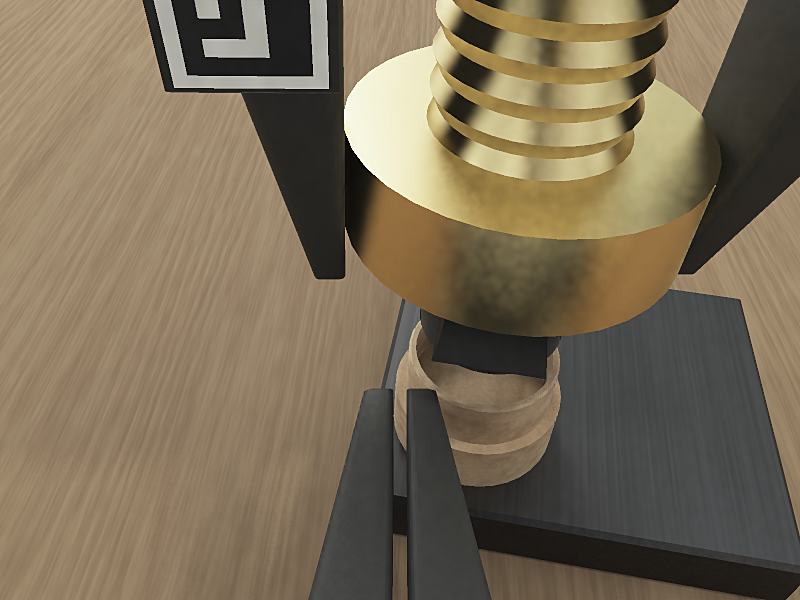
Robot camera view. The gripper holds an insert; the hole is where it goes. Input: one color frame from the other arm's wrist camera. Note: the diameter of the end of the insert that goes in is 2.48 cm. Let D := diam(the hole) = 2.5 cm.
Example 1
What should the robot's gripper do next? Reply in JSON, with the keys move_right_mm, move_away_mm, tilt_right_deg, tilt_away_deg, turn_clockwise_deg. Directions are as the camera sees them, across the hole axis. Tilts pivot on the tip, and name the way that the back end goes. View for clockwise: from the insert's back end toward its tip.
{"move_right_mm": 0.0, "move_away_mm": 0.1, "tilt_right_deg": 0, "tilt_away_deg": 0, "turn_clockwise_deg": 0}
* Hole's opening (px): [484, 350]
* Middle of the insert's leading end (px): [489, 322]
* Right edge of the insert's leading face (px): [557, 335]
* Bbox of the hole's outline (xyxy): [416, 302, 553, 404]
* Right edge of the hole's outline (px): [553, 363]
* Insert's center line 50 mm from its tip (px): [544, 47]
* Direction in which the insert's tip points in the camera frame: [-0.05, 0.72, 0.70]
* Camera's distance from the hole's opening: 13.2 cm
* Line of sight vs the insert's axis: 45°
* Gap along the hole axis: 7.2 mm
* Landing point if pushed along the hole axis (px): [484, 350]
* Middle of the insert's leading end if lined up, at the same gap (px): [489, 322]
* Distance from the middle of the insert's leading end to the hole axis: 0.1 mm
